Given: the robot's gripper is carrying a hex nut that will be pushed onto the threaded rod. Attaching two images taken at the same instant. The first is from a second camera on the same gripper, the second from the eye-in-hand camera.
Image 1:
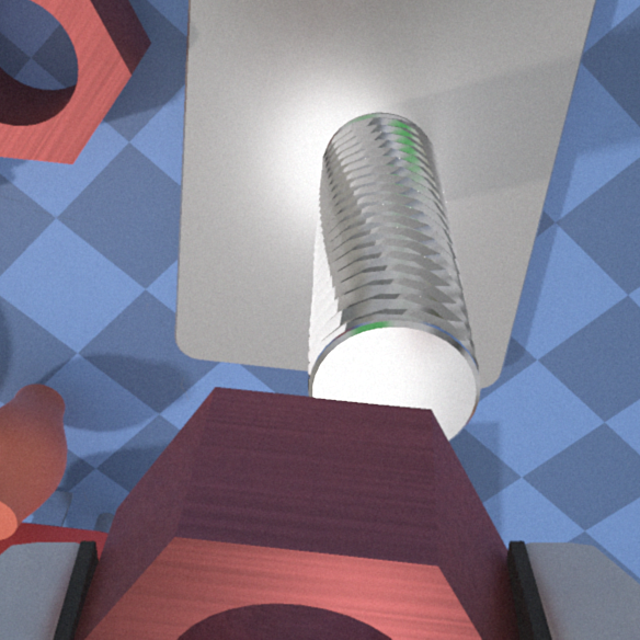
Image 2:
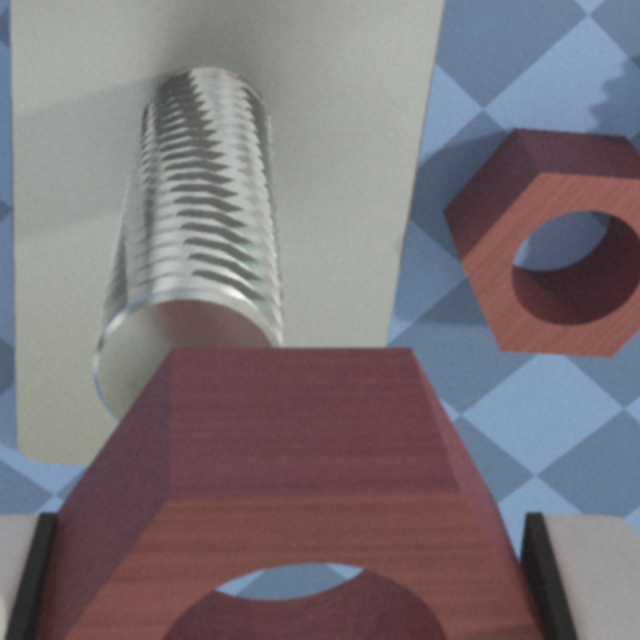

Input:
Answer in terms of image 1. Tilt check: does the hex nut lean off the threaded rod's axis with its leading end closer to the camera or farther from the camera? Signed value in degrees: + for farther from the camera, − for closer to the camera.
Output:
-1.4

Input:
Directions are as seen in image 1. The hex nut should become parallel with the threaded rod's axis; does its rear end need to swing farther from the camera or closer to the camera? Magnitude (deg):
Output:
closer, 1.4 degrees

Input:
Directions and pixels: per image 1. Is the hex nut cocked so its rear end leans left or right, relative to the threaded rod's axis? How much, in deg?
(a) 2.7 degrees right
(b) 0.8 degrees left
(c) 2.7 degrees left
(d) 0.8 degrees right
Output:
c

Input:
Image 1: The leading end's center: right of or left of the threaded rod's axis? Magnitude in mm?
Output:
left, 8.6 mm

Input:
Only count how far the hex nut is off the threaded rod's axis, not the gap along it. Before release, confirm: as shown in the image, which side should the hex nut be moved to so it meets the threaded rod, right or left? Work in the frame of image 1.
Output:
Right
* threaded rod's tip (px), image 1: (394,395)
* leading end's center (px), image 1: (311,527)
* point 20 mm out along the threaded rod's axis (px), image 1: (403,529)
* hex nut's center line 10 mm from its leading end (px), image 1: (301,617)
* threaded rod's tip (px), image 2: (188,375)
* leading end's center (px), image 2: (281,506)
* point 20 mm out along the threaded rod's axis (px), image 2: (178,521)
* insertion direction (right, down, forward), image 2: [-0.04, -0.44, 0.90]
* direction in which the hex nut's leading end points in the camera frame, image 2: [-0.09, -0.42, 0.90]
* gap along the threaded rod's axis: 19.5 mm
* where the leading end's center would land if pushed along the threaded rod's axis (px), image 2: (274,367)
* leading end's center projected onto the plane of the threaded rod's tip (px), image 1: (317,398)

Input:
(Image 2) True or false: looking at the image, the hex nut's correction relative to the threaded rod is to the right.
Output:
False

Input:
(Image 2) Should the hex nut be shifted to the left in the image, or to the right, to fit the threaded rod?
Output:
It should be shifted to the left.
